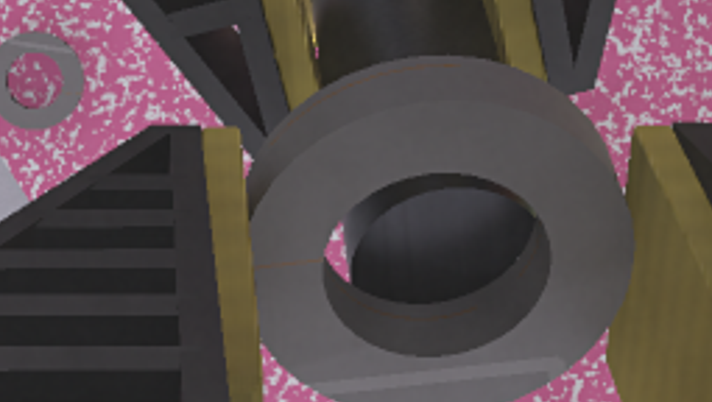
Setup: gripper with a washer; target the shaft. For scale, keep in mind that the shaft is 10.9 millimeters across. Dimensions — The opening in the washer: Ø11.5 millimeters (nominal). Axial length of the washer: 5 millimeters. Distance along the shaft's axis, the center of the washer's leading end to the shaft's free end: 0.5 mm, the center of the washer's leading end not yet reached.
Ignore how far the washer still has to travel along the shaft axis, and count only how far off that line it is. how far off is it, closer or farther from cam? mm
closer, 4 mm
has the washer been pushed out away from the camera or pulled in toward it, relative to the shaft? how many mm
pulled in toward the camera, 4 mm
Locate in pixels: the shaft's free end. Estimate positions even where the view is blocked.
(451, 272)
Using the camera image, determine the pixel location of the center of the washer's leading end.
(426, 216)
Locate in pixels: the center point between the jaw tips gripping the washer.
(427, 244)
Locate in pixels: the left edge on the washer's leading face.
(241, 253)
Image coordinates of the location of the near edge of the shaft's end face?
(435, 190)
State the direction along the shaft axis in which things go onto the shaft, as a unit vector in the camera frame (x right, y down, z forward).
[0.00, -0.56, 0.83]
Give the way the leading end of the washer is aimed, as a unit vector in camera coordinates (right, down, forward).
[0.00, -0.56, 0.83]
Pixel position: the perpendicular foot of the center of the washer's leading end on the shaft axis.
(453, 278)
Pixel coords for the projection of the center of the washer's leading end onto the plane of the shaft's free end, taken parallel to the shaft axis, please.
(425, 210)
